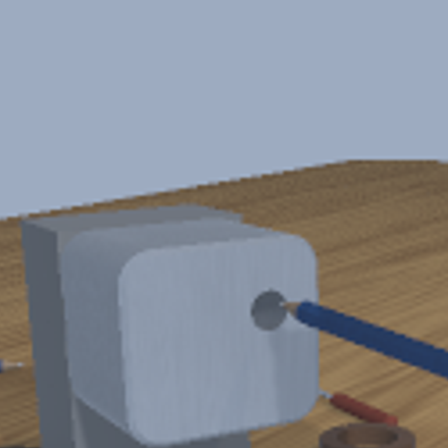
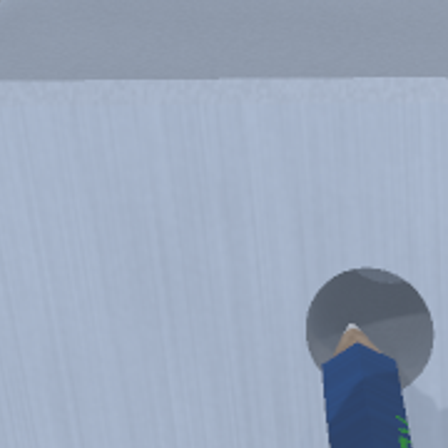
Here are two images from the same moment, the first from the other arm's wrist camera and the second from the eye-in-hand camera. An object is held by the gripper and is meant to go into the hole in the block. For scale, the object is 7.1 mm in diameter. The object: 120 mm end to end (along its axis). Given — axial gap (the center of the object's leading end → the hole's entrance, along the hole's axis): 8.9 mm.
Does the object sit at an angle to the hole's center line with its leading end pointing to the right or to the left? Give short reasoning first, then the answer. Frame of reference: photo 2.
Leading end at (351, 327)
20 mm back along its center line: (367, 431)
If it were straight, that would be at (334, 414)
The difference has a component of 35.4 px to the right
At about 12.68 px/mm, that's 35.4 / 12.68 = 2.8 mm
Its tail end leans asin(2.8 / 20) = 8° that way, so its leading end points to the left
So: left
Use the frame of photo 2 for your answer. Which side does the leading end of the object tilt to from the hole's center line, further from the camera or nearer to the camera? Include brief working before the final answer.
If it were straight, the object would be seen about 20° from end-on
It's seen about 23° from end-on
Its tail end leans 23 - 20 = 3° further from the camera, so its leading end points nearer to the camera
So: nearer
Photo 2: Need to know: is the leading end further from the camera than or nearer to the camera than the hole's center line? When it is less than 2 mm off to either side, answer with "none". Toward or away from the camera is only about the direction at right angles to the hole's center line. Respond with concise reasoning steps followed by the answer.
Photo 2: leading end at (351, 327), hole at (369, 333)
Photo 1: leading end at (281, 303), hole at (269, 310)
Let g be the gap along the axis, d the offset away from photo 2's camera, and s the offset to the right in photo 2
s ≈ -1.7 mm
In photo 2 it looks -0.2 mm out along the axis: 0.34 g + 0.94 d + 0.01 s = -0.2
In photo 1 it looks 2.4 mm out along the axis: 0.49 g + 0.15 d + 0.86 s = 2.4
Solving: g = 8.9 mm, d = -3.4 mm
So: nearer
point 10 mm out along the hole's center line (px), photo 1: (285, 316)
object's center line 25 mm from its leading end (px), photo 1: (335, 323)
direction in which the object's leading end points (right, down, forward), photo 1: [-0.55, -0.31, 0.77]
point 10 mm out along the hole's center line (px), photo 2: (363, 373)
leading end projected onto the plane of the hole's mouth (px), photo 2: (358, 293)
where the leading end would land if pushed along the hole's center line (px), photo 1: (266, 298)
